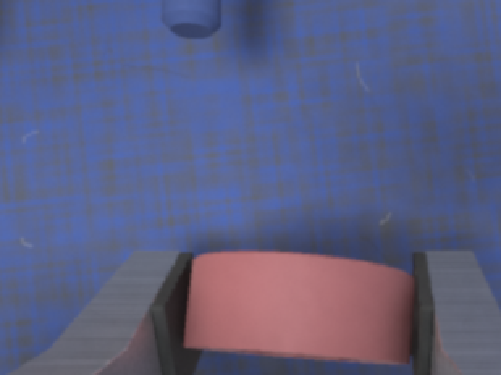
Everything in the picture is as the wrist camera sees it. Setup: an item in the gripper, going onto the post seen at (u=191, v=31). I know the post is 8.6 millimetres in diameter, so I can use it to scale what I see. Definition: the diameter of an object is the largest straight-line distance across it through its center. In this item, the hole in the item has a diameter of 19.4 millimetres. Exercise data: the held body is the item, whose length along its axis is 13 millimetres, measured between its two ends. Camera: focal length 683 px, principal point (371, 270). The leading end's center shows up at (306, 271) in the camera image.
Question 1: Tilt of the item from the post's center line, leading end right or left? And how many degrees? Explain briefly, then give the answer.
Leading end at (306, 271)
10 mm back along its center line: (300, 336)
If it were straight, that would be at (305, 336)
The difference has a component of 5.9 px left
At about 6.49 px/mm, that's 5.9 / 6.49 = 0.9 mm
Its back end leans asin(0.9 / 10) = 5° that way, so its leading end points right
Final answer: Right, 5°
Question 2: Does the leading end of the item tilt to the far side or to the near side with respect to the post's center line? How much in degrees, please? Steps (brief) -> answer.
If it were straight, the item would be seen about 87° from end-on
It's seen about 82° from end-on
Its back end leans 87 - 82 = 5° to the near side, so its leading end points to the far side
Final answer: Far side, 5°
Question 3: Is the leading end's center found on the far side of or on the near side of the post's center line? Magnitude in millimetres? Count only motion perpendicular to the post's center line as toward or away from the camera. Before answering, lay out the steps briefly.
Leading end at (306, 271), post at (191, 31)
Gap along the axis ≈ 34.9 mm
Pushed straight on, it lands at (307, 52)
Its miss has a component of 13.4 px to the far side
Scale that way ≈ 2.5 px/mm
Offset = 13.4 / 2.5 = 5.4 mm
Final answer: Far side, 5.4 mm
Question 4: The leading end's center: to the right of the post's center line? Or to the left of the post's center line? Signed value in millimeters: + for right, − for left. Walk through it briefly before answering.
Leading end at (306, 271), post at (191, 31)
Gap along the axis ≈ 34.9 mm
Pushed straight on, it lands at (307, 52)
Its miss has a component of 116.0 px right
Scale that way ≈ 6.67 px/mm
Offset = 116.0 / 6.67 = 17.4 mm
Final answer: 17.4
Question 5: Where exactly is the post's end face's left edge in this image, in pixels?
(170, 29)
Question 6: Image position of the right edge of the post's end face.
(212, 32)
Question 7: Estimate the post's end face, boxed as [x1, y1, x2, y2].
[170, 22, 212, 39]
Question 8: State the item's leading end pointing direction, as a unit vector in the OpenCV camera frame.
[0.08, -0.99, 0.15]
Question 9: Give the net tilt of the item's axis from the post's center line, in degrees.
7°
